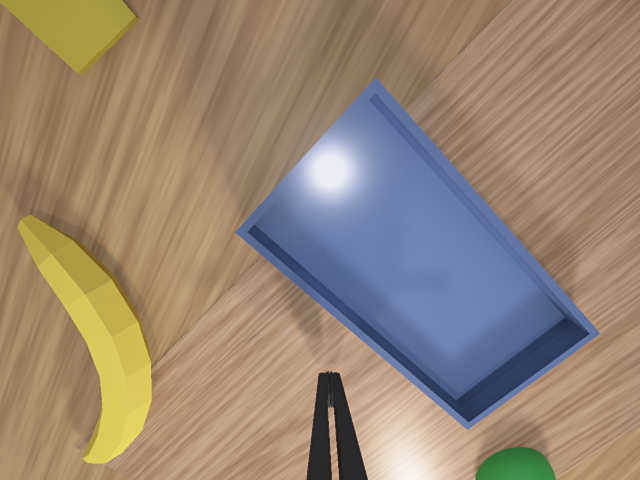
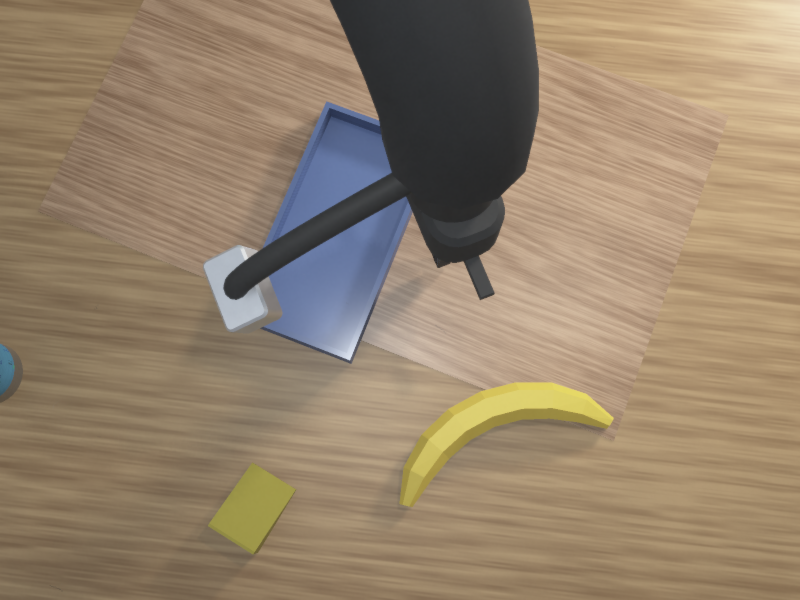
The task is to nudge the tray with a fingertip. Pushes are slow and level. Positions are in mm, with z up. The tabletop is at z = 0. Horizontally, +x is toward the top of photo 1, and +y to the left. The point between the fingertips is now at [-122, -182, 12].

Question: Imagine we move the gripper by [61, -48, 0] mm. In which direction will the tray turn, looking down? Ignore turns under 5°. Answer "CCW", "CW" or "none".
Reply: none

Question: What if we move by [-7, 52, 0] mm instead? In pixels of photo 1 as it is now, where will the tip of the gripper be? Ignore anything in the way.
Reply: [238, 389]
